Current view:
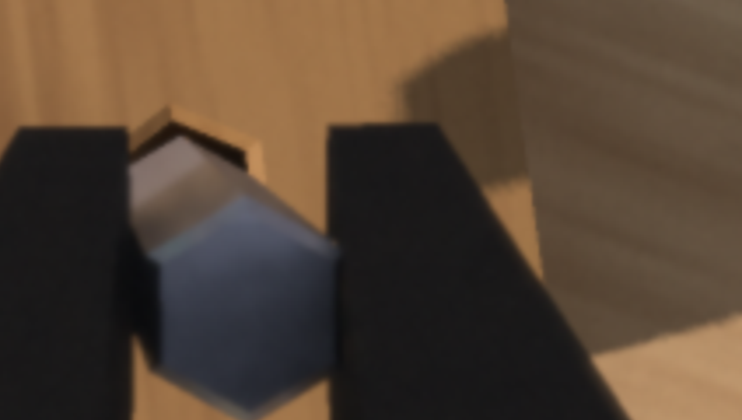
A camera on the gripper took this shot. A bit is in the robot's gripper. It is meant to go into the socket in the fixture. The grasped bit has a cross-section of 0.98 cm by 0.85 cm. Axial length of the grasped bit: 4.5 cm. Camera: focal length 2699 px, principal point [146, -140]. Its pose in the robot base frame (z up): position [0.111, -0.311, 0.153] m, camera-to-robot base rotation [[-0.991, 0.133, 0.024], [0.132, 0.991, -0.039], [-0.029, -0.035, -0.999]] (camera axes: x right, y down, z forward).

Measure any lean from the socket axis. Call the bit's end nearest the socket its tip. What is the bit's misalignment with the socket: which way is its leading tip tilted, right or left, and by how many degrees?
Left, 5 degrees

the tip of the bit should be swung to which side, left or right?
right

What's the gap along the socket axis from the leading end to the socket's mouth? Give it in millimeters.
Hard to tell from nearly end-on: about 4 to 22 mm. A look from the side would help.

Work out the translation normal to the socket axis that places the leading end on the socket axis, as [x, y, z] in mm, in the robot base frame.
[0.1, 0.0, 0.0]

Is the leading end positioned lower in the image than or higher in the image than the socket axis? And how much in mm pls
0.0 mm

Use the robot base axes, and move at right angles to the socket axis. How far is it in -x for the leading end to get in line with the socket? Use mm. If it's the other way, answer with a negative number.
-0.1

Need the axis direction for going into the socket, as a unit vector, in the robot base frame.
[0.00, 0.00, -1.00]
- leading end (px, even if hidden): [181, 219]

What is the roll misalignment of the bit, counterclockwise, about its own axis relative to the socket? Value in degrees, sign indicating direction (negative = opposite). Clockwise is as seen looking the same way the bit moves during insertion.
-7
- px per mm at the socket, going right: 15.7
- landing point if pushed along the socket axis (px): [184, 199]
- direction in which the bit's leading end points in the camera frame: [-0.05, 0.04, 1.00]

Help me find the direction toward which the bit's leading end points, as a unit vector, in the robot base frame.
[0.08, 0.00, -1.00]

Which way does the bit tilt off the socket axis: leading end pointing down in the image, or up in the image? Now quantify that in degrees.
0°

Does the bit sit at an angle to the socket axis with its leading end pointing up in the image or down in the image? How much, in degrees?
0°
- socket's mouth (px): [182, 200]
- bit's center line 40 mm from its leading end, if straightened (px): [166, 307]
